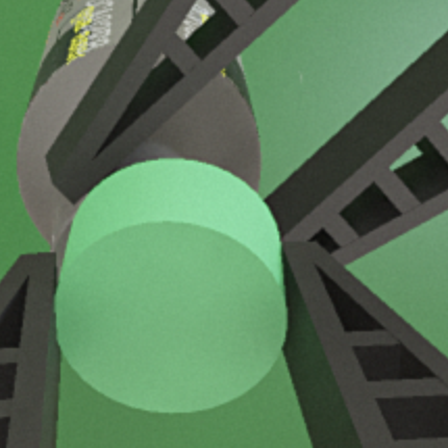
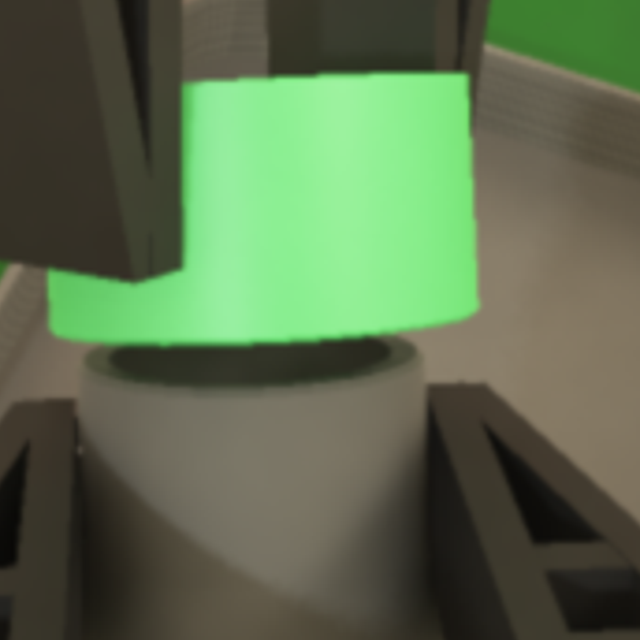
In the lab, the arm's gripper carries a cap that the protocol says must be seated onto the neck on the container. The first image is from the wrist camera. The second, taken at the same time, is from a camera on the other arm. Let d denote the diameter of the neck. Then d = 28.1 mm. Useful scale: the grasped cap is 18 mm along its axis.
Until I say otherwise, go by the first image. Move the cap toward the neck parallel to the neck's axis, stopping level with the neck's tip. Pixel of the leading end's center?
(173, 238)
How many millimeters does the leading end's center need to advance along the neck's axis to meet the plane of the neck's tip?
4 mm
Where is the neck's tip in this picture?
(136, 272)
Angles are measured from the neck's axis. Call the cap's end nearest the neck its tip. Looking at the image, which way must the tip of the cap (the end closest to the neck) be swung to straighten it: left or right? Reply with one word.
left
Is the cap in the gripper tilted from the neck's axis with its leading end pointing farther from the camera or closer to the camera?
Closer
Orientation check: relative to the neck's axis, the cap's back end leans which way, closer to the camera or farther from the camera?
Farther
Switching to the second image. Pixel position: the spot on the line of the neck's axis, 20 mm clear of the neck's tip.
(242, 105)
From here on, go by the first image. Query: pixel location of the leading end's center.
(174, 251)
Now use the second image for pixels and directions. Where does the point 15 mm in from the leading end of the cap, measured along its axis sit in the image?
(254, 123)
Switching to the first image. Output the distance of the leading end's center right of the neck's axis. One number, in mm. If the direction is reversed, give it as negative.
6
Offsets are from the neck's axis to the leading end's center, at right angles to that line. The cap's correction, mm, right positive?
-6 mm
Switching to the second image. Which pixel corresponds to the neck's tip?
(249, 352)
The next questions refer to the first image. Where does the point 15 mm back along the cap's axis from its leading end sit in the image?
(170, 309)
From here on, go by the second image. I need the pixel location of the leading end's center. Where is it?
(263, 320)
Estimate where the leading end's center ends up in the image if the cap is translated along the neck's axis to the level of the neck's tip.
(265, 373)
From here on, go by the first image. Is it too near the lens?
Yes
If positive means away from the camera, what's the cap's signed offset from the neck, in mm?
-6 mm
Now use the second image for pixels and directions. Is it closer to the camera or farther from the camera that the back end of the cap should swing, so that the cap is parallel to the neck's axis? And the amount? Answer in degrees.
Closer, 5°
